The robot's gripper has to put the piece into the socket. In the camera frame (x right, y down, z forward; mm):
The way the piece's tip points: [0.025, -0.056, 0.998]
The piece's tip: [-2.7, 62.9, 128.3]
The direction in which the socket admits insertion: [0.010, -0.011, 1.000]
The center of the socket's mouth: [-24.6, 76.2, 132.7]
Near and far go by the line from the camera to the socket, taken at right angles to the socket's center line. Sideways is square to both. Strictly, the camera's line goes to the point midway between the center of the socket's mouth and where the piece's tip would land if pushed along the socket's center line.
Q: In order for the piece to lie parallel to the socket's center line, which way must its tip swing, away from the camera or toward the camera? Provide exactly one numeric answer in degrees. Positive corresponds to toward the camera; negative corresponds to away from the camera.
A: -3
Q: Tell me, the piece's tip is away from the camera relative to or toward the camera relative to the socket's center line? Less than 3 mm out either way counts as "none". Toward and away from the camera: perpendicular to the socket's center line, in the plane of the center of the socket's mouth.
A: toward
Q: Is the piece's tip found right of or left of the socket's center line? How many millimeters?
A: right, 18.8 mm
